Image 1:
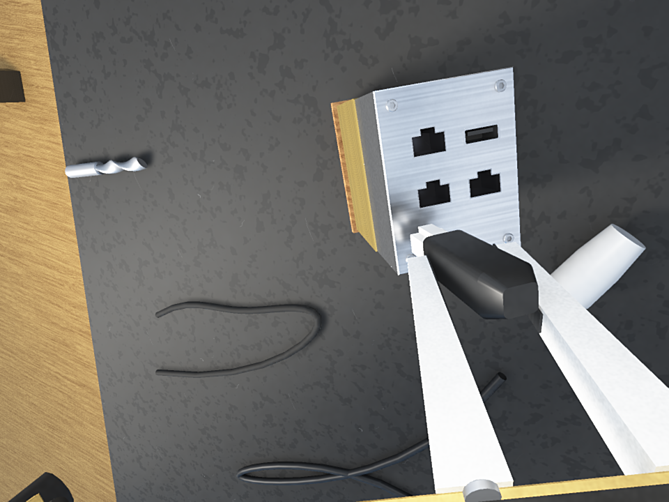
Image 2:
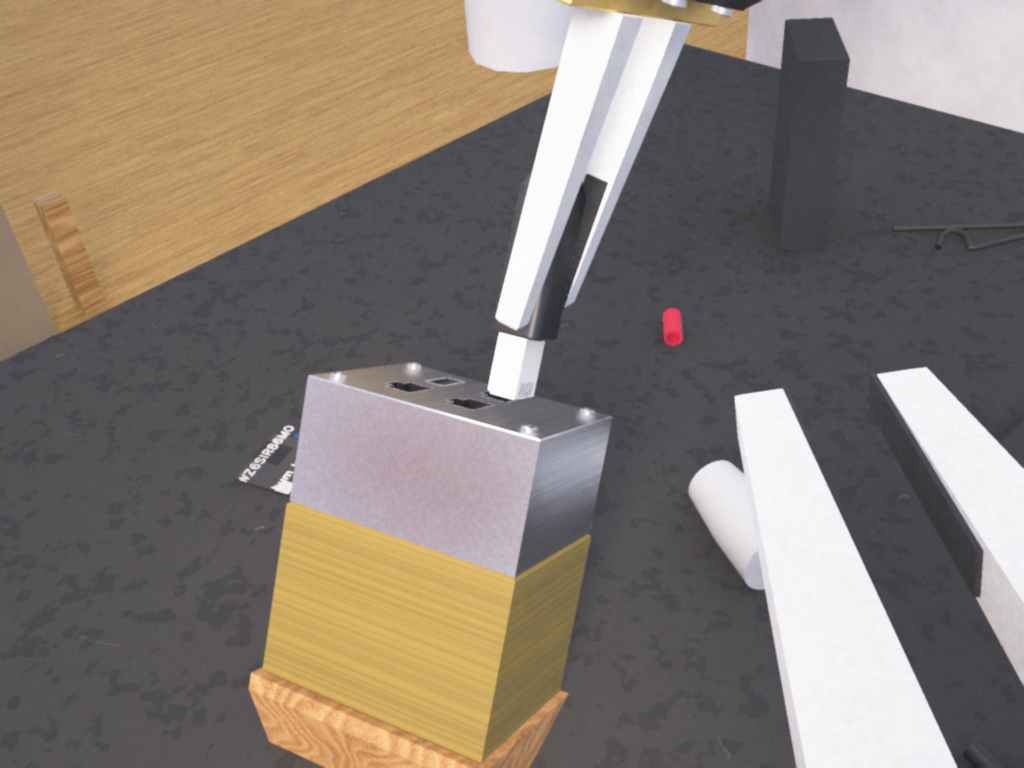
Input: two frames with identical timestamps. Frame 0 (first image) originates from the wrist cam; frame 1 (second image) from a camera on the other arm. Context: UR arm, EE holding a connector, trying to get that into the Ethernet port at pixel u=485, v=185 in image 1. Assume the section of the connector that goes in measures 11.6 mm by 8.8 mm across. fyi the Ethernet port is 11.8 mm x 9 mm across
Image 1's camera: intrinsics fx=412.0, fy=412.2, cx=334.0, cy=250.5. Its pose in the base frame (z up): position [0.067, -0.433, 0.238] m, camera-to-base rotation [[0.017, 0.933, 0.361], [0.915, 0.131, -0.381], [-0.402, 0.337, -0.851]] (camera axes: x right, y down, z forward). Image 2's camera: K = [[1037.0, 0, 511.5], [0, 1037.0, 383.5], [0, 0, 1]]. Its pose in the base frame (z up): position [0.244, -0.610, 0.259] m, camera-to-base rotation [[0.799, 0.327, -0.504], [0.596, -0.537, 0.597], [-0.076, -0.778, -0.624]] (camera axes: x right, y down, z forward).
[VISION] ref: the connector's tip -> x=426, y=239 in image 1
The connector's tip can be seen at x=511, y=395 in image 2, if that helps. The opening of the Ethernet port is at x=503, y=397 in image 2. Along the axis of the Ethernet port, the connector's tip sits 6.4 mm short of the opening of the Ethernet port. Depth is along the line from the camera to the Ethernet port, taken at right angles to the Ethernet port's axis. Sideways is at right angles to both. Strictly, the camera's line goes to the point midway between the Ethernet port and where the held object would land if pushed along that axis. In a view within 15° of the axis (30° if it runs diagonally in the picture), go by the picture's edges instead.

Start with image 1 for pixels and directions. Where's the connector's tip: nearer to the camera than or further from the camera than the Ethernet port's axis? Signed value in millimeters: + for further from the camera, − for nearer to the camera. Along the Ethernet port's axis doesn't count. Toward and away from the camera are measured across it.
-14.6
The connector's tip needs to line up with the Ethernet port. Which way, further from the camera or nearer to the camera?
further
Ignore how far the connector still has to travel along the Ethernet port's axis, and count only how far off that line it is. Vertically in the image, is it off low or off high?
Low
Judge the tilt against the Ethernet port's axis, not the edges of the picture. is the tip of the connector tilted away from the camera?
no
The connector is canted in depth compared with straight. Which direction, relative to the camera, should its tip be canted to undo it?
Away from the camera
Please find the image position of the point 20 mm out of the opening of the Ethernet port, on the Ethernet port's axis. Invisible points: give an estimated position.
x=515, y=193
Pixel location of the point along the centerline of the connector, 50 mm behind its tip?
x=505, y=290
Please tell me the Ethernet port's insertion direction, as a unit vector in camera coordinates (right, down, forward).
[-0.14, -0.27, 0.95]
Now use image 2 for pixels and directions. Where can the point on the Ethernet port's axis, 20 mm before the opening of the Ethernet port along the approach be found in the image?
x=516, y=325
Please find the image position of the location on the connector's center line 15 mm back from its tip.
x=524, y=335
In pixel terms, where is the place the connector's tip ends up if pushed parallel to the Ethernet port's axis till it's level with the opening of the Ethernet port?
x=507, y=420
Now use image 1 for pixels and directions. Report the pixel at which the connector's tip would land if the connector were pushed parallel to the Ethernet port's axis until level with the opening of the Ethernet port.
x=420, y=235
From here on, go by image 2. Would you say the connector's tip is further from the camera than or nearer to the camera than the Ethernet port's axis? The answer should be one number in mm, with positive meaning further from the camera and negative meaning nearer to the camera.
-29.7
